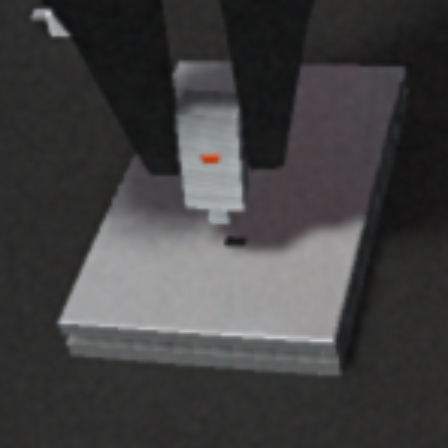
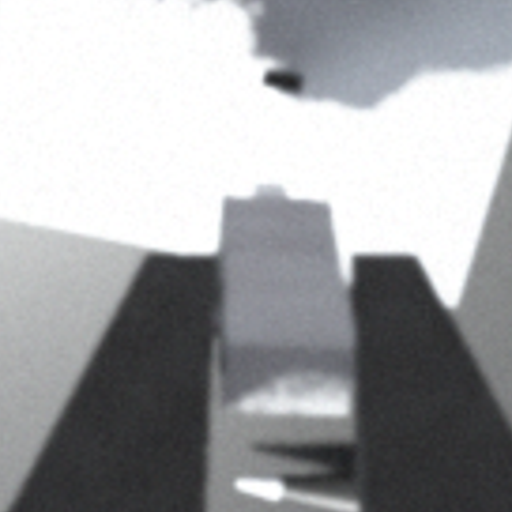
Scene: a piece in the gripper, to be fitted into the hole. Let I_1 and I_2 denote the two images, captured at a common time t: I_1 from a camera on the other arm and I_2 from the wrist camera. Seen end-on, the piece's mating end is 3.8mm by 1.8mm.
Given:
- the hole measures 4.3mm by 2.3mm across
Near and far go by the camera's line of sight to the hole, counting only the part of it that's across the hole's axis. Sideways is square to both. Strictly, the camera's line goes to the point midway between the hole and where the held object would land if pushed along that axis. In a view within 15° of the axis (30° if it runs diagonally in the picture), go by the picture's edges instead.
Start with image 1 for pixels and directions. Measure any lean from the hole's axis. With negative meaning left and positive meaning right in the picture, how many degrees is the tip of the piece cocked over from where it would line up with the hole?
-6°

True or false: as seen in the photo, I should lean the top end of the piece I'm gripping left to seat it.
True

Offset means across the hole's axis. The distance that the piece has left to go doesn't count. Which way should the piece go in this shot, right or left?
It should go right.

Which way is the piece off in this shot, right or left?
It's off to the left.

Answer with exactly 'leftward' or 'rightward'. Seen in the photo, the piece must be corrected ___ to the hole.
rightward

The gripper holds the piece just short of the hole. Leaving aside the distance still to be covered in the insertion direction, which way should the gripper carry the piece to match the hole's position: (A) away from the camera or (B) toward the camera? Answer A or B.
A
